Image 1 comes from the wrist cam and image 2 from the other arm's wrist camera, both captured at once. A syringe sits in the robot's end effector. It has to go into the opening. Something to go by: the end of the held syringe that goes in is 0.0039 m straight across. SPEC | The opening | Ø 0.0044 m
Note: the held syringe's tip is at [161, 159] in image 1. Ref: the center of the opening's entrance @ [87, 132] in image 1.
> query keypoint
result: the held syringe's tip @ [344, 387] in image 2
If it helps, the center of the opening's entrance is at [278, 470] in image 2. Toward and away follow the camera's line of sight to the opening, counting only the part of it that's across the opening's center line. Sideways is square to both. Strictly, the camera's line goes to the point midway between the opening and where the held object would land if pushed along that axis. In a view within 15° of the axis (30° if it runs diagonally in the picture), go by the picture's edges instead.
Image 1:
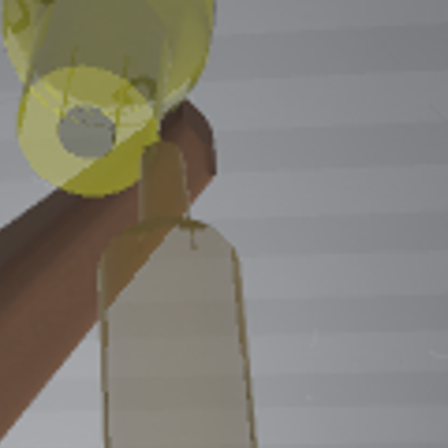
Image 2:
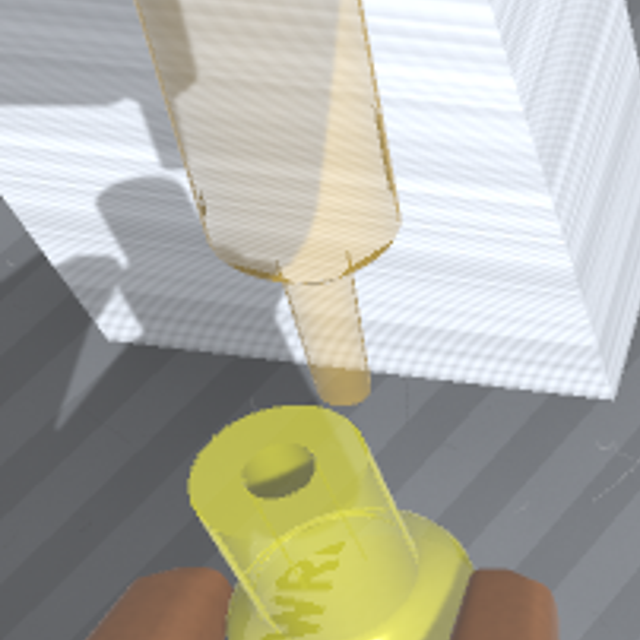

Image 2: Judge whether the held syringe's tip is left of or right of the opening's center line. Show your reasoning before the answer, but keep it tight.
Leading end at [344, 387], opening at [278, 470]
Gap along the axis ≈ 2.8 mm
Pushed straight in, it lands at [358, 417]
Its miss has a component of 95.1 px right
Scale that way ≈ 16.97 px/mm
Offset = 95.1 / 16.97 = 5.6 mm
=> right

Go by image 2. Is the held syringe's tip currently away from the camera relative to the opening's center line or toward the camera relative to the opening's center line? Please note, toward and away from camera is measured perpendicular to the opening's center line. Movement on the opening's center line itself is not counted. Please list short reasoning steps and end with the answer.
Image 2: leading end at [344, 387], opening at [278, 470]
Image 1: leading end at [161, 159], opening at [87, 132]
Let g be the gap along the axis, d the offset away from image 2's camera, and s the offset to the right in image 2
s ≈ 5.6 mm
In image 2 it looks 3.0 mm out along the axis: 0.7 g + 0.71 d - 0.03 s = 3.0
In image 1 it looks 0.6 mm out along the axis: 0.53 g - 0.84 d + 0.09 s = 0.6
Solving: g = 2.8 mm, d = 1.7 mm
=> away

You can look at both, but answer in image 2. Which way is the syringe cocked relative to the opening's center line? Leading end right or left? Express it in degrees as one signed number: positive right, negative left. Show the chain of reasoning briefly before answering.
Leading end at [344, 387]
20 mm back along its center line: [278, 115]
If it were straight, that would be at [221, 123]
The difference has a component of 55.3 px right
At about 20.22 px/mm, that's 55.3 / 20.22 = 2.7 mm
Its back end leans asin(2.7 / 20) = 8° that way, so its leading end points left
=> -8

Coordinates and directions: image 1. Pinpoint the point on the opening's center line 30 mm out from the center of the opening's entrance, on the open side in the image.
[40, 385]

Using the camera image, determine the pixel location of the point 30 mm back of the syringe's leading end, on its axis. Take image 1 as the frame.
[180, 444]

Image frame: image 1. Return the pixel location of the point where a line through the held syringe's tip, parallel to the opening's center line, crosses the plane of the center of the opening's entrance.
[164, 138]

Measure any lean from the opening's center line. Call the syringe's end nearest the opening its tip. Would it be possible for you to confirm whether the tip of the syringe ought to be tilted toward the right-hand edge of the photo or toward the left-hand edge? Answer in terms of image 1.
It ought to be tilted toward the right-hand edge.

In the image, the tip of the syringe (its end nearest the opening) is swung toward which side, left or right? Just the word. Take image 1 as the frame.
left
